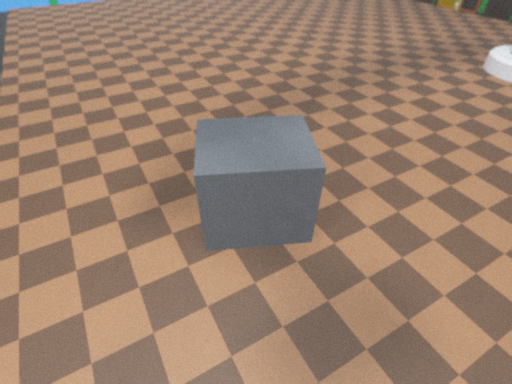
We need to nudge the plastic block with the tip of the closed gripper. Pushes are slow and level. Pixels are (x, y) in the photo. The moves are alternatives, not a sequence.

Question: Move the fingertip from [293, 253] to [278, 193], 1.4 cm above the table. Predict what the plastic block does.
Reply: It slides, and turns counterclockwise by about 30° (seen from above).

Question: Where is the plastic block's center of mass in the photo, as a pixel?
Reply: [254, 181]

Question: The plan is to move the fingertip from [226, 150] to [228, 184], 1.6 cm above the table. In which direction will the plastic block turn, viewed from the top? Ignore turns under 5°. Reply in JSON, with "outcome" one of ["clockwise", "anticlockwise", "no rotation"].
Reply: {"outcome": "anticlockwise"}

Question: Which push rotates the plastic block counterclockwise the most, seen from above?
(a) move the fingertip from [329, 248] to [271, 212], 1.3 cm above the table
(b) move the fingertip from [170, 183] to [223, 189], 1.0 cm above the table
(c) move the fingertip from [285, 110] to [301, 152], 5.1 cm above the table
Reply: (a)

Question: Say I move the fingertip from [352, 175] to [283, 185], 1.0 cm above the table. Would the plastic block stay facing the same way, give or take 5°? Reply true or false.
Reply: false
